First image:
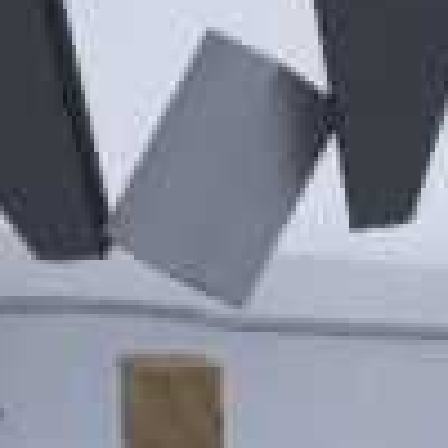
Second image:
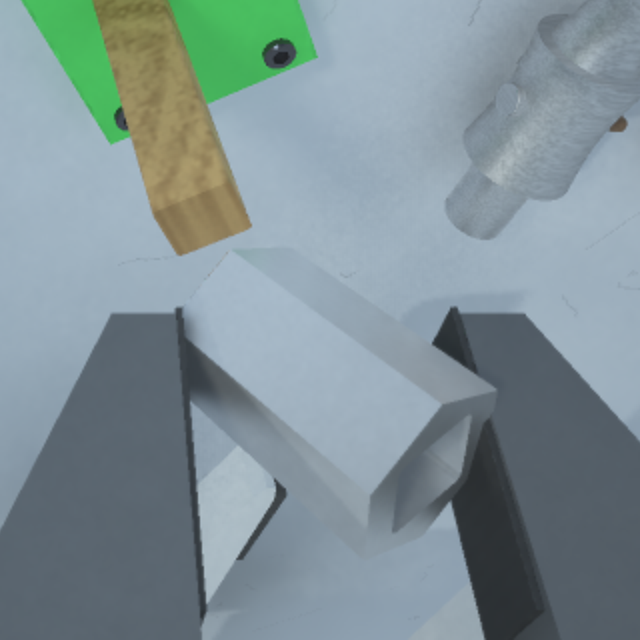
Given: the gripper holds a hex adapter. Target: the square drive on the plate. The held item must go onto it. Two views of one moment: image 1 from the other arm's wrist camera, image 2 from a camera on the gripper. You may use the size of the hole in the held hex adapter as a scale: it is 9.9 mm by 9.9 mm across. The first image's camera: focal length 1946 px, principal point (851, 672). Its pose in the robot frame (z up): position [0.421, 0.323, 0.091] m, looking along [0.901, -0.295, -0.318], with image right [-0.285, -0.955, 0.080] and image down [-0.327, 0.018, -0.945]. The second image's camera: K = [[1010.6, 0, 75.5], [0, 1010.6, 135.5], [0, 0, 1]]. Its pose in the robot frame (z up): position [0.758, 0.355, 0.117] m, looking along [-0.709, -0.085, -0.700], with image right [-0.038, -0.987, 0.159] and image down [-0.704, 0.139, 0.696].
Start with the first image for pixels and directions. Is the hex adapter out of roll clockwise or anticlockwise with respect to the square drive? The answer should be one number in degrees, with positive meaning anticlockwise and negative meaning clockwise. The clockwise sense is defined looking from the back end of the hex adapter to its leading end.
-21
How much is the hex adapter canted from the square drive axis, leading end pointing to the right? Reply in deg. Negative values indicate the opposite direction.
-27
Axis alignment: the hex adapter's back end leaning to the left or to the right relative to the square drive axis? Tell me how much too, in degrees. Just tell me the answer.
Right, 27°
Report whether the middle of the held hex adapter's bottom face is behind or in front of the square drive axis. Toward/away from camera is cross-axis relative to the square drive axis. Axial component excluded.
In front
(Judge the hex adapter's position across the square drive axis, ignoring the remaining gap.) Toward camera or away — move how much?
3.5 mm away from the camera.
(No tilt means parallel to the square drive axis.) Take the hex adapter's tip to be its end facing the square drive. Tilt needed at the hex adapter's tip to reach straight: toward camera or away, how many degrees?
Away, 10°
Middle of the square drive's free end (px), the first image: (170, 361)
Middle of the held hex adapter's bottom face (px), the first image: (171, 274)
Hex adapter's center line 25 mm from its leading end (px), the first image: (269, 85)
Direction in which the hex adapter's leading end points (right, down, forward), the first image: [-0.45, 0.89, -0.01]
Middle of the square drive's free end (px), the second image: (203, 220)
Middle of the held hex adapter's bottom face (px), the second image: (230, 314)
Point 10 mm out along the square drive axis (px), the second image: (226, 290)
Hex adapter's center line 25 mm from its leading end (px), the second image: (416, 462)
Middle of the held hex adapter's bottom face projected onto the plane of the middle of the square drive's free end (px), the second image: (206, 238)
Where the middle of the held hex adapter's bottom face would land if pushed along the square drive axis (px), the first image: (174, 366)
